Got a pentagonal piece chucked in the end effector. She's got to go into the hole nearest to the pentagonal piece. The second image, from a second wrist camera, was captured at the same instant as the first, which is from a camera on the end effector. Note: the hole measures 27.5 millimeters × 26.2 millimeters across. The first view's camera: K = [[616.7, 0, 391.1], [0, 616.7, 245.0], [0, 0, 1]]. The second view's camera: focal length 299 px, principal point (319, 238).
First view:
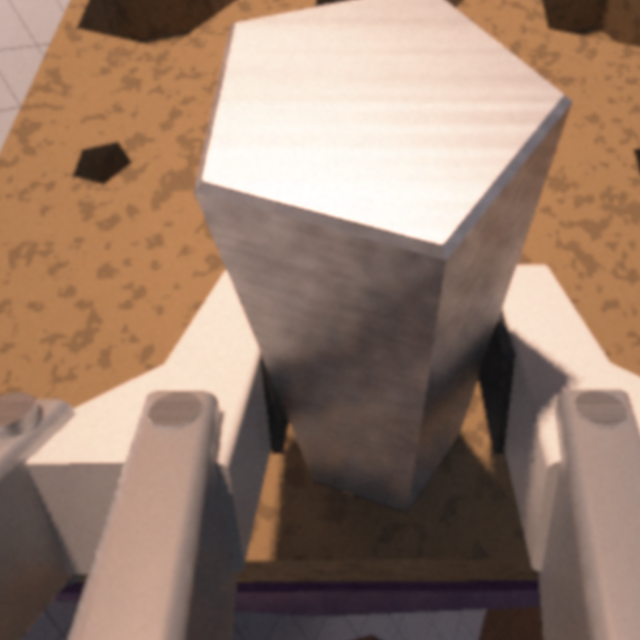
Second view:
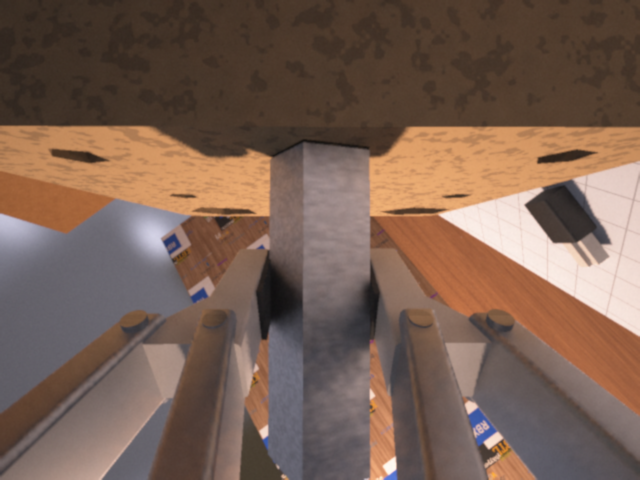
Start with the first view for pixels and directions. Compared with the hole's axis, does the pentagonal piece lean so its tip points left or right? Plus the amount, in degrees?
0°
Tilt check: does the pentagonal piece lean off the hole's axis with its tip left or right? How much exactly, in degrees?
0°
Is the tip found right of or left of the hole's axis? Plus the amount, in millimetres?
0.0 mm
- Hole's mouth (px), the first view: (381, 432)
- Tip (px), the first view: (381, 432)
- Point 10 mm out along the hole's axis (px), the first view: (380, 414)
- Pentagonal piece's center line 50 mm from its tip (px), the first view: (378, 299)
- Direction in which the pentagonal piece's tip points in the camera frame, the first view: [-0.01, 0.55, 0.83]
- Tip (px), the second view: (322, 157)
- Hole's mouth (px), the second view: (322, 156)
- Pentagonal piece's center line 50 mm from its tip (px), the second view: (321, 341)
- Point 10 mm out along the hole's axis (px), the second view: (322, 193)
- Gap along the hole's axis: 0.2 mm
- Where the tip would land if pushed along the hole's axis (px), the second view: (322, 156)
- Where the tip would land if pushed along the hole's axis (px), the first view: (381, 432)
